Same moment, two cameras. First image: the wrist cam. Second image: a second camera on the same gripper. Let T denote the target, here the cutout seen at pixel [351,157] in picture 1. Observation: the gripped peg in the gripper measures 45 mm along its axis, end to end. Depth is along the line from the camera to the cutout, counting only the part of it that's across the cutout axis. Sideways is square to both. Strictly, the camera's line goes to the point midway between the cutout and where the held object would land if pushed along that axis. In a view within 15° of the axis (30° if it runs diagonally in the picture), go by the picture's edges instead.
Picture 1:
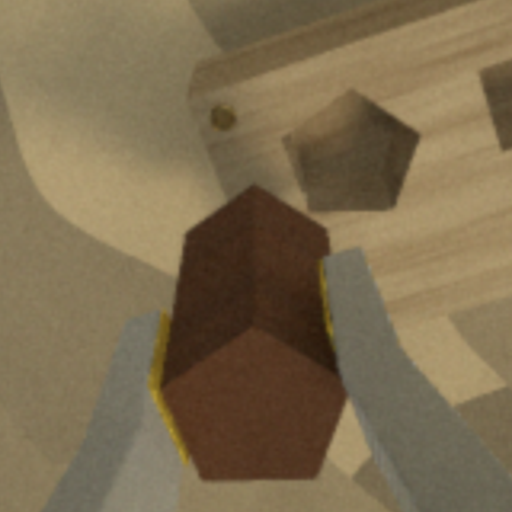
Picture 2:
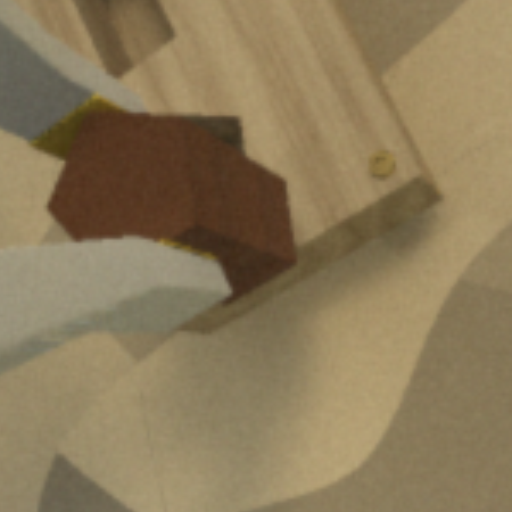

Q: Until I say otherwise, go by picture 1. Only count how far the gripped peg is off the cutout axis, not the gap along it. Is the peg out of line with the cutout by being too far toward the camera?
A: No
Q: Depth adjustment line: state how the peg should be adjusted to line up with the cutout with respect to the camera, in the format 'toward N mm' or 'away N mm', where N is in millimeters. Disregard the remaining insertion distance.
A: toward 11 mm
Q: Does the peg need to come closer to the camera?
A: Yes.
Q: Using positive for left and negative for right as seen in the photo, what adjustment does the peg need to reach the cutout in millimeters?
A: -20 mm
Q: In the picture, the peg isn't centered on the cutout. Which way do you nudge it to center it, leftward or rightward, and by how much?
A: Rightward, 20 mm
